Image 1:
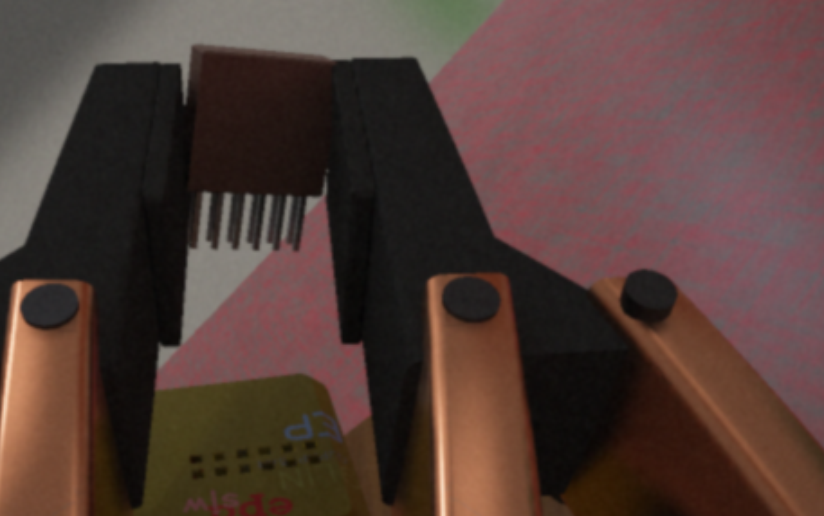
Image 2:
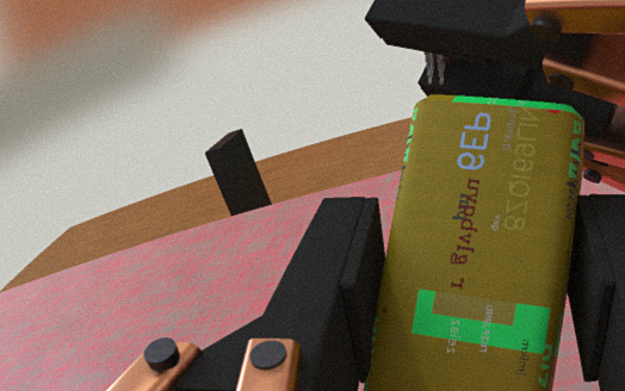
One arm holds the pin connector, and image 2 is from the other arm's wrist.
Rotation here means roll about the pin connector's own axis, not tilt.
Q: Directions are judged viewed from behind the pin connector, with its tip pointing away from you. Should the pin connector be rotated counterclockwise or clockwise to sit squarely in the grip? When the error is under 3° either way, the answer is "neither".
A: Clockwise
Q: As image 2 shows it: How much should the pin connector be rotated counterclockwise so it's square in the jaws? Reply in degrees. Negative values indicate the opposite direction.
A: +16
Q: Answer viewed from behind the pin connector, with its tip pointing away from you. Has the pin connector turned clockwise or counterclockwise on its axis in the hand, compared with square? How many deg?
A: Counterclockwise, 16°
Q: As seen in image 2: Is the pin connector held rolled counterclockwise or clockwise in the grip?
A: Clockwise
